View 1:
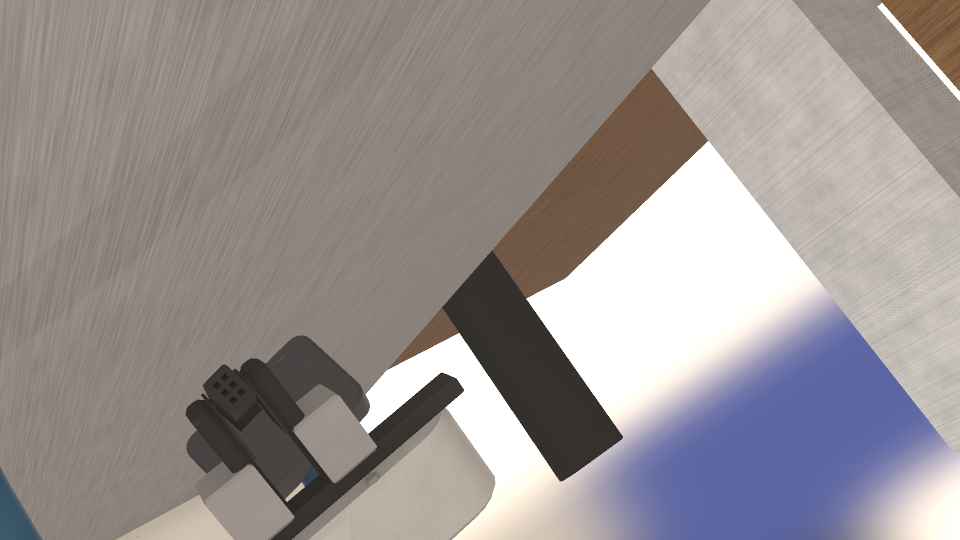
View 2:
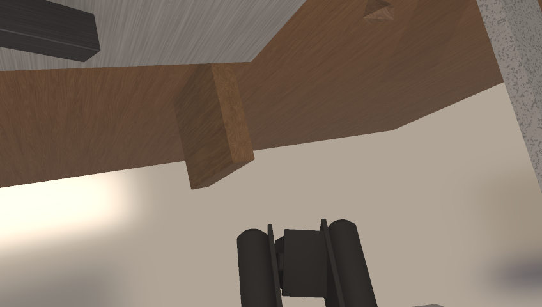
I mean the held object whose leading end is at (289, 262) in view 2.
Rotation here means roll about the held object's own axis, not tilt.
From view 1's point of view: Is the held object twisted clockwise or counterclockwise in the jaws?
counterclockwise
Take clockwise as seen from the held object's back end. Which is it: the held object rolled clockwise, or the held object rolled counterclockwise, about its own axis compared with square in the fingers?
clockwise
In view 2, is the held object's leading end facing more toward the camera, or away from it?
away
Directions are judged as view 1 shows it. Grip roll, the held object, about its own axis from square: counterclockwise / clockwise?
counterclockwise
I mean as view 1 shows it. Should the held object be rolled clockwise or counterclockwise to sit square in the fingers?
clockwise
